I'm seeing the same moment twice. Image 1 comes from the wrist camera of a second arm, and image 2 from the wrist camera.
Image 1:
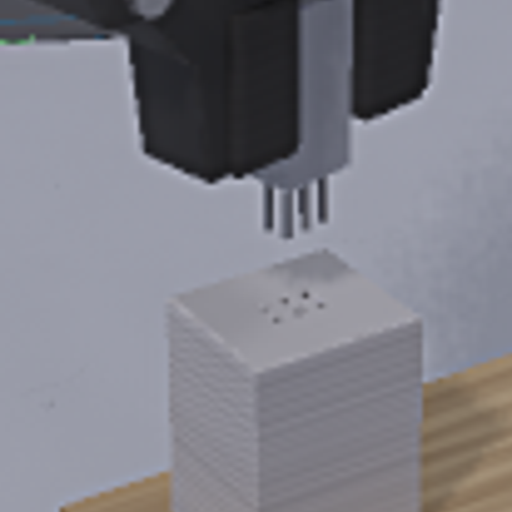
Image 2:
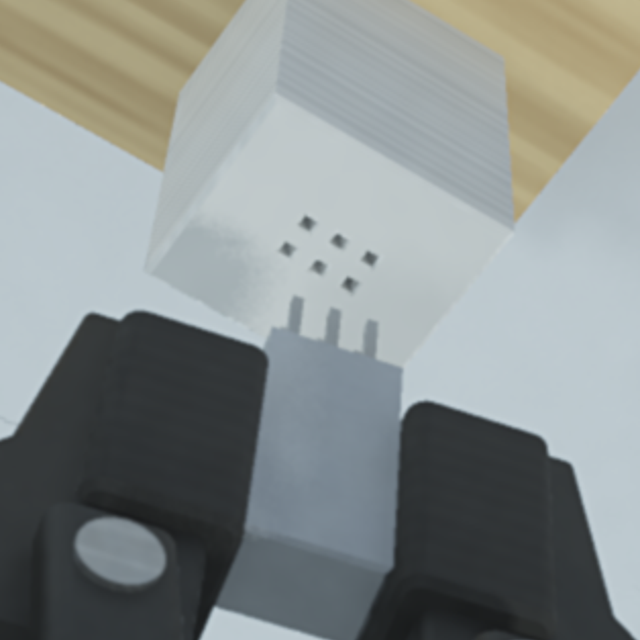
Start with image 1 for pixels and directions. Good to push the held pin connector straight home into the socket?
Not yet. Twist the held pin connector 14 degrees clockwise, as seen from its rear end. Then guide it straight in.
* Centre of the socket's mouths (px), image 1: (293, 305)
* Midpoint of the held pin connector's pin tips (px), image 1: (295, 225)
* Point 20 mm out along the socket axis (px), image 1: (291, 127)
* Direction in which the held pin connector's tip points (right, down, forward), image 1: [0.03, 0.93, 0.38]
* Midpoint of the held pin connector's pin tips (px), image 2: (327, 328)
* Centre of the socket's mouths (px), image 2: (328, 255)
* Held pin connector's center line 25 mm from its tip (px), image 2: (299, 586)
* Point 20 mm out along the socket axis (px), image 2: (315, 436)
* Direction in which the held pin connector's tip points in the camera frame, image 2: [-0.01, -0.42, 0.91]
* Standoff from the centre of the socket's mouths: 9.4 mm
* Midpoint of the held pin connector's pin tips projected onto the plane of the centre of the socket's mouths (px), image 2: (333, 249)
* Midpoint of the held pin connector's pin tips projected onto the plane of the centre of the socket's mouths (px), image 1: (296, 308)
